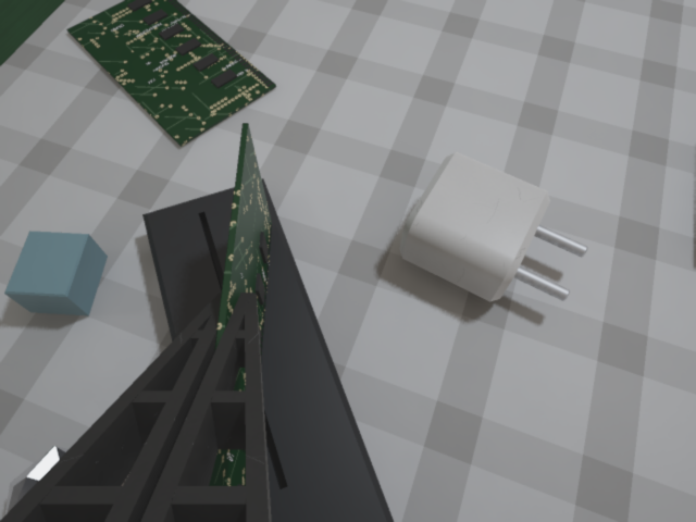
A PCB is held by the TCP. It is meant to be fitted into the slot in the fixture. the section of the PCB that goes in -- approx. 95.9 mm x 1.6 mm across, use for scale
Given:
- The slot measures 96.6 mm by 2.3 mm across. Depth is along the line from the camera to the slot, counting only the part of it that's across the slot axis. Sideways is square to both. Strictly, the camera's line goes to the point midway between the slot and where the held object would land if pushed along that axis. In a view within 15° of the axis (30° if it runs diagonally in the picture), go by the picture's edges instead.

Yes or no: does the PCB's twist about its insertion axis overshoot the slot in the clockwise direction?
Yes
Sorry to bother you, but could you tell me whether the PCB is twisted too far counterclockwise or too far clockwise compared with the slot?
Clockwise
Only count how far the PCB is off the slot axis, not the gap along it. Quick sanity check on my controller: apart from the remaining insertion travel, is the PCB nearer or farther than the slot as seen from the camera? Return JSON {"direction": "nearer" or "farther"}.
{"direction": "nearer"}
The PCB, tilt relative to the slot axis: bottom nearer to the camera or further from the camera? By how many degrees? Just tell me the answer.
1° further
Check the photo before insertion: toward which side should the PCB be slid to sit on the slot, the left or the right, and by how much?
The left, 2 mm
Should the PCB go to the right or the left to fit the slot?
It should go to the left.
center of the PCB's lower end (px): [259, 357]
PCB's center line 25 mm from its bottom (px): [245, 330]
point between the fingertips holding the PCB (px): [238, 301]
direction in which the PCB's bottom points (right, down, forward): [-0.01, 0.46, 0.89]
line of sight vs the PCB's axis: 19°
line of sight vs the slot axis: 23°
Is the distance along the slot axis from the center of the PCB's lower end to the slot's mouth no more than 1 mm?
yes
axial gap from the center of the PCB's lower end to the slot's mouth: 1 mm
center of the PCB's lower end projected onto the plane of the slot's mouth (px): [259, 358]
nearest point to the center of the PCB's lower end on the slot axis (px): [236, 331]
